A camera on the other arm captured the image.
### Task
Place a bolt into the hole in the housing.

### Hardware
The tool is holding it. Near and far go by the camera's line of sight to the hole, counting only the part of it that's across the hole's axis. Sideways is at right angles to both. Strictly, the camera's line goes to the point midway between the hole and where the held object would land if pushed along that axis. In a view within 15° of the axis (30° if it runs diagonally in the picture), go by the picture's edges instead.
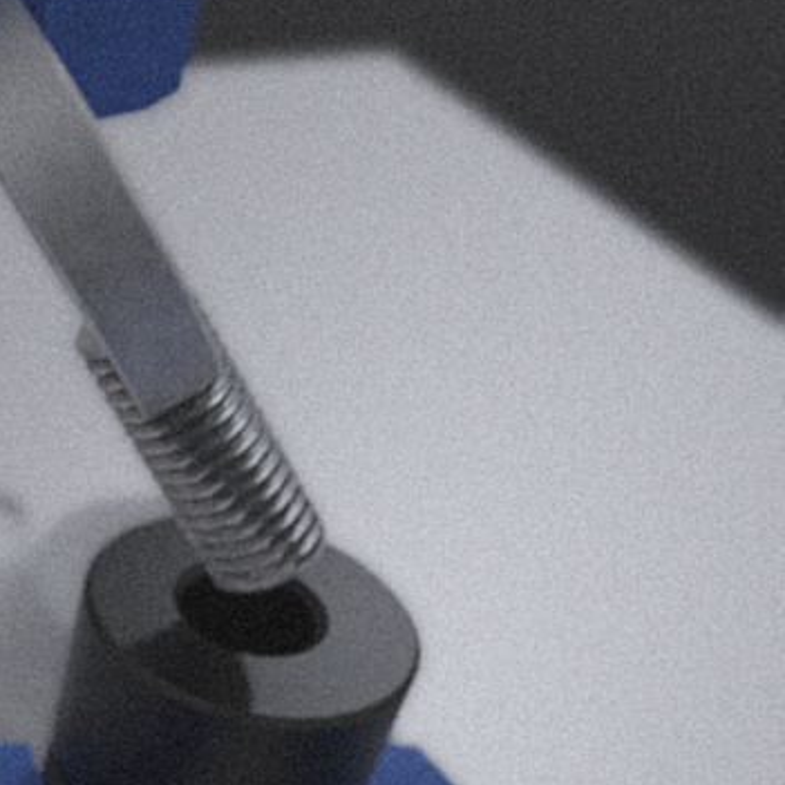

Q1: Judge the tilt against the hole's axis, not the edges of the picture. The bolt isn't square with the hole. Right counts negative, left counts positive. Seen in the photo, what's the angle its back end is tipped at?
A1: 36°
